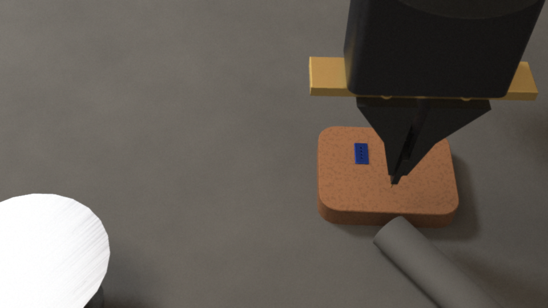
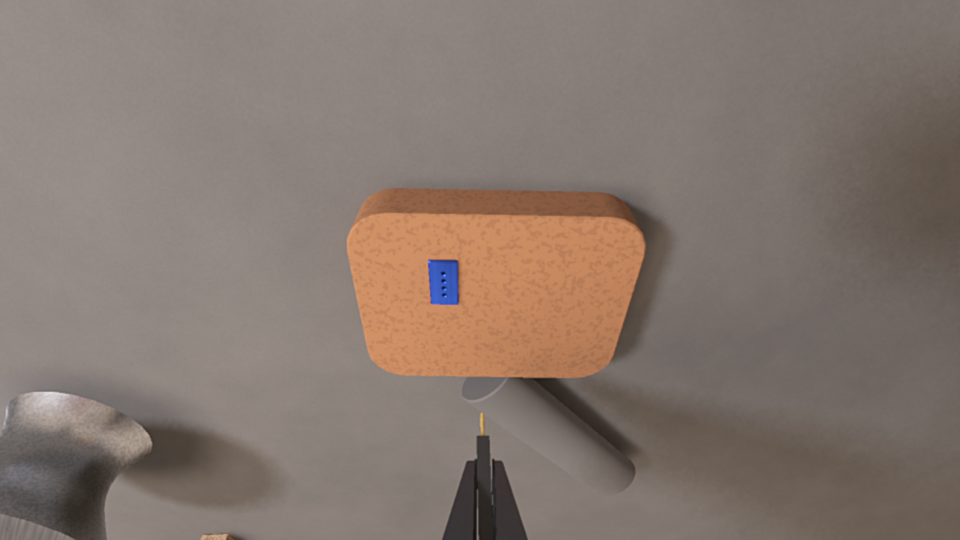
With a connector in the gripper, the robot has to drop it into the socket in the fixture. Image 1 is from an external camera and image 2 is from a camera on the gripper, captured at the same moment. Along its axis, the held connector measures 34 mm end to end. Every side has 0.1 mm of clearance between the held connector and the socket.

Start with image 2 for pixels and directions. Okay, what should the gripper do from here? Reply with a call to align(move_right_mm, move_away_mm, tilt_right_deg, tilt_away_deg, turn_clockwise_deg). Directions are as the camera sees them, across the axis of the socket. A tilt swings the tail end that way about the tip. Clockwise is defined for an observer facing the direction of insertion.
align(-12.5, -33.8, -2, -12, 2)
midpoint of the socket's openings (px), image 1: [361, 152]
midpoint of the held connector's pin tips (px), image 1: [390, 180]
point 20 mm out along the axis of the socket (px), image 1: [366, 130]
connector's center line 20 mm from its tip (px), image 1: [398, 163]
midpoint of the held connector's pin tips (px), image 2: [482, 419]
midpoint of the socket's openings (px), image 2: [443, 284]
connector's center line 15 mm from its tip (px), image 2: [483, 474]
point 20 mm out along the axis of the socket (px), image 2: [437, 338]
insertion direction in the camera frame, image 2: [0.00, -0.61, 0.79]
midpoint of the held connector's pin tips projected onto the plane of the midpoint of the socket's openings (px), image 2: [482, 366]
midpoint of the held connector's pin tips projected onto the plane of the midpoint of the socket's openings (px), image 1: [385, 201]
